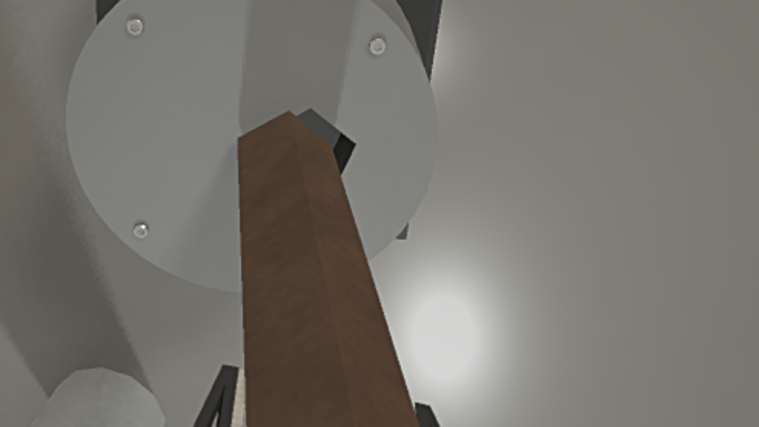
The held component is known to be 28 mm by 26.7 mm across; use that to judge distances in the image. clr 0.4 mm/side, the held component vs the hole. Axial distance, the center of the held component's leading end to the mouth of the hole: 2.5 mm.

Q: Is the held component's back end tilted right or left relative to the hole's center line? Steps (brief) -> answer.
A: Tip at (282, 156)
50 mm back along its center line: (297, 246)
If it were straight, that would be at (270, 251)
The difference has a component of 26.7 px right
At about 4.27 px/mm, that's 26.7 / 4.27 = 6.3 mm
Its back end leans asin(6.3 / 50) = 7° that way, so its tip points left
Final answer: right
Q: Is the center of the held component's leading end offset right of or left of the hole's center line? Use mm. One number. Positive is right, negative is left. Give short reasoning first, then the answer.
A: Tip at (282, 156), hole at (306, 154)
Gap along the axis ≈ 2.5 mm
Pushed straight in, it lands at (283, 152)
Its miss has a component of 23.7 px left
Scale that way ≈ 3.34 px/mm
Offset = 23.7 / 3.34 = 7.1 mm
Final answer: -7.1
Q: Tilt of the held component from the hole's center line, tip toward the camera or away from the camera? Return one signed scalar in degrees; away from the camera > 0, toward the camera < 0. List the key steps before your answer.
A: If it were straight, the held component would be seen about 27° from end-on
It's seen about 26° from end-on
Its back end leans 27 - 26 = 1° toward the camera, so its tip points away from the camera
Final answer: 1
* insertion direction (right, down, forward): [0.01, -0.42, 0.91]
